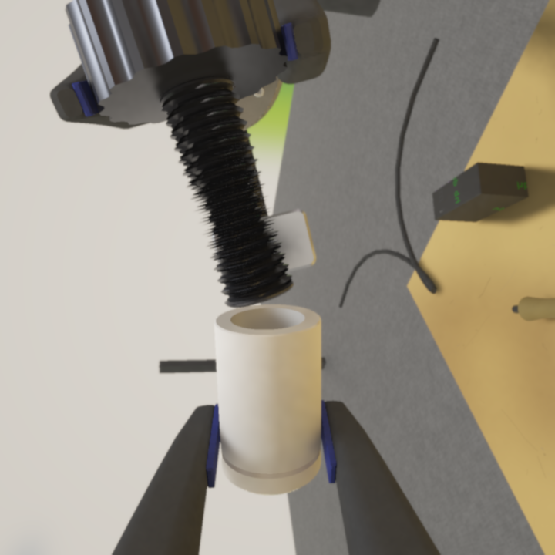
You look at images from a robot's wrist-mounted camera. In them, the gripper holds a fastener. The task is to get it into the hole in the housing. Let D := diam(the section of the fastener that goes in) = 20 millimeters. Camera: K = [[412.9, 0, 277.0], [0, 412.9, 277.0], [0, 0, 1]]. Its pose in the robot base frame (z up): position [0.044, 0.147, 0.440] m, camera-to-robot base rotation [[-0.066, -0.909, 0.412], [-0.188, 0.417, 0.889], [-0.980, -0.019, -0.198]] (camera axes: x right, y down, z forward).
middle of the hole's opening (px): (267, 317)
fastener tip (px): (260, 295)
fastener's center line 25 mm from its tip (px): (232, 206)
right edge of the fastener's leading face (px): (292, 286)
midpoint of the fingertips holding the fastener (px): (185, 71)
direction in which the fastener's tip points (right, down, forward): [0.28, 0.94, 0.17]
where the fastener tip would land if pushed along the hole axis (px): (261, 323)
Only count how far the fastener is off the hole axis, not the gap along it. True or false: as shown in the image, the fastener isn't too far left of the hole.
False
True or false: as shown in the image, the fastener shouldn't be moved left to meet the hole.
True
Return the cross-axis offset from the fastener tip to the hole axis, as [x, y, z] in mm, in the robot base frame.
[2.7, 3.5, -2.6]
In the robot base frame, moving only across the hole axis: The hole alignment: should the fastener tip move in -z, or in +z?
-z
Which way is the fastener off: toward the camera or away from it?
Toward the camera, 5 mm.
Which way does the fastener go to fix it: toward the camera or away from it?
Away from the camera, 5 mm.
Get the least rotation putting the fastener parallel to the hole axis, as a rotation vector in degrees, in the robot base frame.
[9, 12, -4]
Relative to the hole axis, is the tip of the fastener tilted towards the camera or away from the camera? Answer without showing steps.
towards
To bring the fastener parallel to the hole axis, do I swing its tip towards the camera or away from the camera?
away
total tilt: 15°
